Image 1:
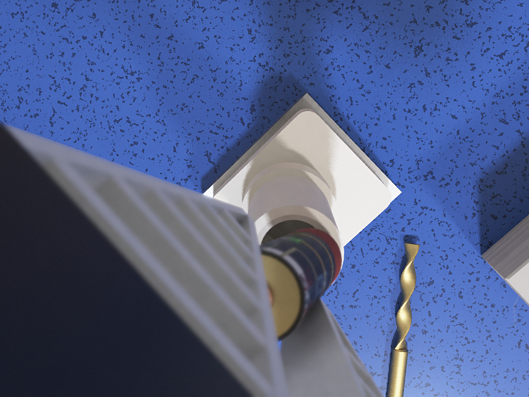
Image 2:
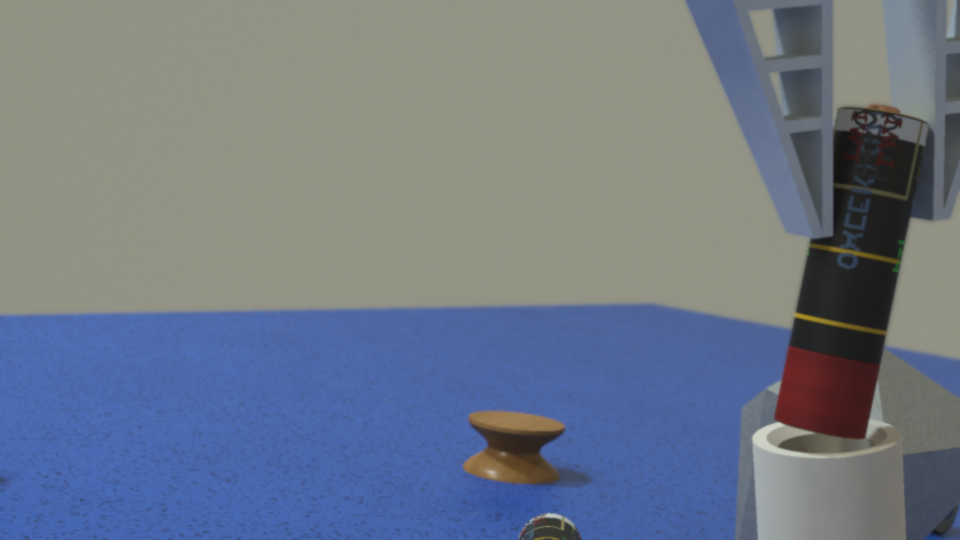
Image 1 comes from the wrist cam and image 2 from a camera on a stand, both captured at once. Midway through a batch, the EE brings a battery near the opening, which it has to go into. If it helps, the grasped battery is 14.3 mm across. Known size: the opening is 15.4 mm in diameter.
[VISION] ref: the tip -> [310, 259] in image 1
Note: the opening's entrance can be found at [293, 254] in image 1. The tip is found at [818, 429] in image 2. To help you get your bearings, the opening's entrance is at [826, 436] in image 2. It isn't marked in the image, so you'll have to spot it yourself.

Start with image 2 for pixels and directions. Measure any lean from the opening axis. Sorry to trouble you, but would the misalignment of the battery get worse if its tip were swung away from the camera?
No
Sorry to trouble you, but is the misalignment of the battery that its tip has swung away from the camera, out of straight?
No
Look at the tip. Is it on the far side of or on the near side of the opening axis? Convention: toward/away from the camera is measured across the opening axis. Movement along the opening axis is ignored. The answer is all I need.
near side
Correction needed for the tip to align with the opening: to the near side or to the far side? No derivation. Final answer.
far side
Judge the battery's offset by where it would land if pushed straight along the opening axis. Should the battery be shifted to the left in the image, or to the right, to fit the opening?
It should be shifted to the right.
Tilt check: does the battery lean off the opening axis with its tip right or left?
left
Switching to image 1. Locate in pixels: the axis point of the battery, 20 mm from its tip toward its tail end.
[294, 271]
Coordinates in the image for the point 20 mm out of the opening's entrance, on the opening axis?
[296, 286]
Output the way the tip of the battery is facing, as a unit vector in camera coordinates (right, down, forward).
[0.23, -0.02, 0.97]
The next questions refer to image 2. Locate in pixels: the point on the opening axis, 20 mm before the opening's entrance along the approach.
[820, 312]
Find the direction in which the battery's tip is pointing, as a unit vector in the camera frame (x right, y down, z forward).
[-0.19, 0.98, 0.03]
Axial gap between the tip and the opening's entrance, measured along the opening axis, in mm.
2 mm
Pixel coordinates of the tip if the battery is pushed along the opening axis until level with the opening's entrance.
[819, 442]
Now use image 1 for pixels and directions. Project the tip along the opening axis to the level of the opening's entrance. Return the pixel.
[309, 256]
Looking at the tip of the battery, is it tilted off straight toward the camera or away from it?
Away
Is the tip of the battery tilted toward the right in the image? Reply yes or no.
yes
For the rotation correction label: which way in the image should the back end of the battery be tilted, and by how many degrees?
Right, 11°
